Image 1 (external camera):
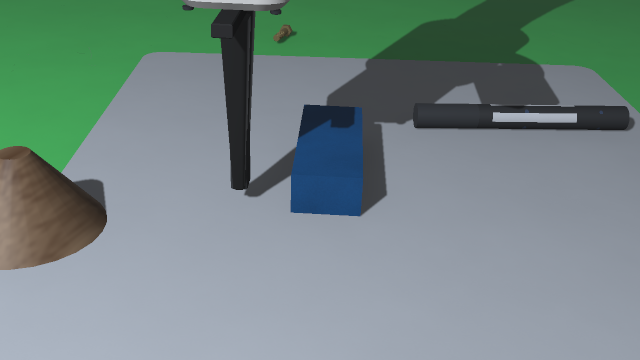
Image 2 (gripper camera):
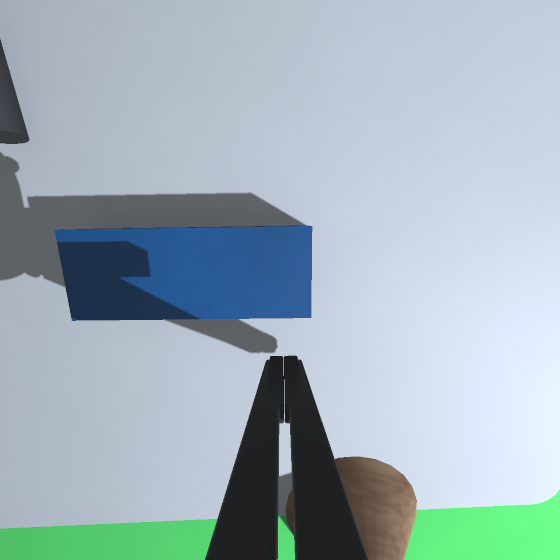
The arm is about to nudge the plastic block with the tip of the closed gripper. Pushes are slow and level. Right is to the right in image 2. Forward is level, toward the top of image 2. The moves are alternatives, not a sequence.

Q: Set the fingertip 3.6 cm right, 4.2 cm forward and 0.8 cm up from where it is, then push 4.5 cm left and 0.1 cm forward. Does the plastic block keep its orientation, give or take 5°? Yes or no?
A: Yes

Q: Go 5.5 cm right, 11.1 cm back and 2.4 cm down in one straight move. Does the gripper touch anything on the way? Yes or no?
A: Yes

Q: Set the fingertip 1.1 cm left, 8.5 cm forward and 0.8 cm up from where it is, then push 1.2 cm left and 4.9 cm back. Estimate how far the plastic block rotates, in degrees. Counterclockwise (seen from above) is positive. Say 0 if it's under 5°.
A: -27

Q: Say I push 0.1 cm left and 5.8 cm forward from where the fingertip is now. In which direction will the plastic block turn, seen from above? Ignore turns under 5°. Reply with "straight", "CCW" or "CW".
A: CCW

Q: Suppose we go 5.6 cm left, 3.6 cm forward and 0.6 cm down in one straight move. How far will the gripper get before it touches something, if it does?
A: About 4.2 cm

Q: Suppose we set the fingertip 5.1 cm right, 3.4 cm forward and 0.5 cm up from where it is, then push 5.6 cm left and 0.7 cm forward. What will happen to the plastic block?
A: It slides along with almost no turn.

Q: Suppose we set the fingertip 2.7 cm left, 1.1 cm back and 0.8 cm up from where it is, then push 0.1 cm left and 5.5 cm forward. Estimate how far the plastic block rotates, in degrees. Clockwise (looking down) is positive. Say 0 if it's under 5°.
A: -13

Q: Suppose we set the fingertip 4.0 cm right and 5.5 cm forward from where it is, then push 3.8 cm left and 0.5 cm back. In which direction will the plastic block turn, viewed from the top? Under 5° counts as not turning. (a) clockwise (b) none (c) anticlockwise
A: b

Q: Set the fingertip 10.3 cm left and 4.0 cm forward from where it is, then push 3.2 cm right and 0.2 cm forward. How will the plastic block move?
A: It slides along with almost no turn.

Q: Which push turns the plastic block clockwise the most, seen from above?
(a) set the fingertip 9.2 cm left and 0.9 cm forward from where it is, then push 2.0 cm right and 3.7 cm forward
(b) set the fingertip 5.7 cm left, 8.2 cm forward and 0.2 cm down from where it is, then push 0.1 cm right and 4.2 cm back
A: (a)
